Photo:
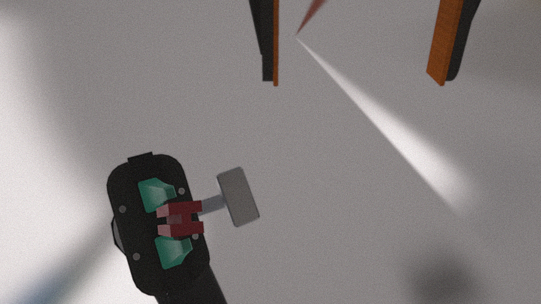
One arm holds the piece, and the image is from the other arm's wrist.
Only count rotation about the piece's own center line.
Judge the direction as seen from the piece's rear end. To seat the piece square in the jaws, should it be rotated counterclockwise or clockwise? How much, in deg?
12° clockwise

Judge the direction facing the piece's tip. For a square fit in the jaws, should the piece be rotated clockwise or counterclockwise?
Counterclockwise

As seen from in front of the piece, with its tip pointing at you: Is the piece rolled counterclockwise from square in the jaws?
No
